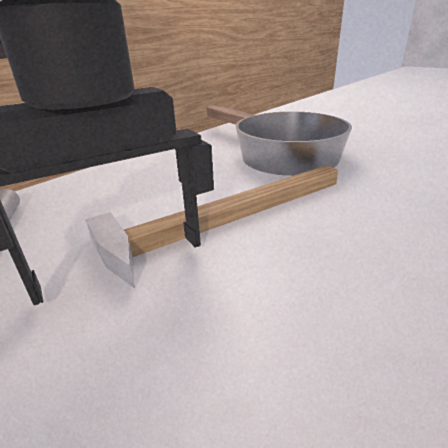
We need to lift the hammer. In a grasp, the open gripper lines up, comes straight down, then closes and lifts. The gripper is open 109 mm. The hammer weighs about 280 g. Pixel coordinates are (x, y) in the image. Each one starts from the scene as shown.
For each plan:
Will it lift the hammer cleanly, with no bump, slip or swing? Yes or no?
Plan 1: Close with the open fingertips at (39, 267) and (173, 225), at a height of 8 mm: No
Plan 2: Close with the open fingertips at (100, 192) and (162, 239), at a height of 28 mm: No
